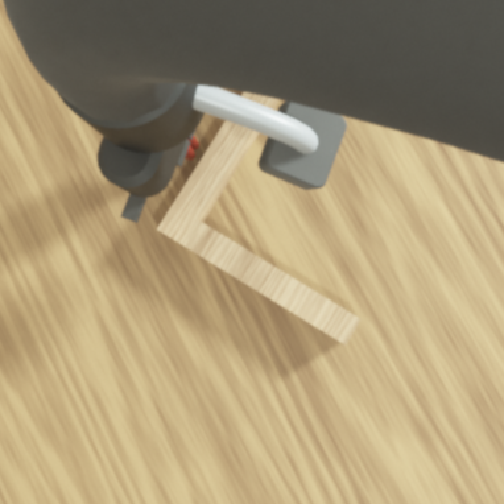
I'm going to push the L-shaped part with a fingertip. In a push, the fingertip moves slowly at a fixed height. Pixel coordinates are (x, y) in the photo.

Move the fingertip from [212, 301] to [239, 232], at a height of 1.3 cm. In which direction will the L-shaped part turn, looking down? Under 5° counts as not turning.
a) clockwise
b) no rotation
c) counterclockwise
b
